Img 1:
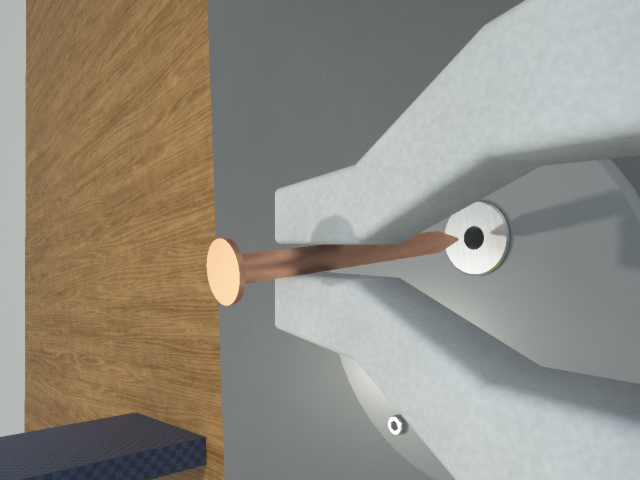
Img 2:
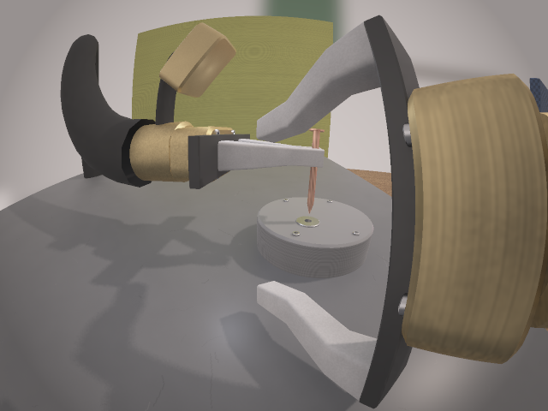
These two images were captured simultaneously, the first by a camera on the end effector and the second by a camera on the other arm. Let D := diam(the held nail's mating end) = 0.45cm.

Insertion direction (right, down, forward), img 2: [-0.04, 0.94, 0.35]
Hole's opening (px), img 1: [473, 237]
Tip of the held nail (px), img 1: [457, 239]
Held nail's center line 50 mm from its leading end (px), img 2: [316, 138]
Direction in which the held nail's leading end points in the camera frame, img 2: [-0.06, 0.97, 0.25]
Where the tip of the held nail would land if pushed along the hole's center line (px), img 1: [472, 239]
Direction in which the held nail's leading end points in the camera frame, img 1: [0.78, -0.09, 0.62]
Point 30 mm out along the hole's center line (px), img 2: [312, 177]

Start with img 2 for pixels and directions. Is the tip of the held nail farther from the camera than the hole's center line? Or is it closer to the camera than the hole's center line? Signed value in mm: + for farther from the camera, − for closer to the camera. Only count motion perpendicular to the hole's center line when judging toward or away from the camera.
+0.4
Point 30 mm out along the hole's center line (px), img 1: [376, 233]
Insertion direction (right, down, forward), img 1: [0.77, 0.02, 0.63]
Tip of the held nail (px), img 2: [309, 213]

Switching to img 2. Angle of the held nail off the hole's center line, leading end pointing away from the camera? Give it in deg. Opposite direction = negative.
-6

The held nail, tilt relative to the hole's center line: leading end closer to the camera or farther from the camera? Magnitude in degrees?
Closer, 6°
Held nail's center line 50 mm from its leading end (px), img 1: [255, 267]
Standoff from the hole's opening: 5.4 mm
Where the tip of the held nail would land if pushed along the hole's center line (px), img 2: [308, 220]
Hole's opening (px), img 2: [308, 220]
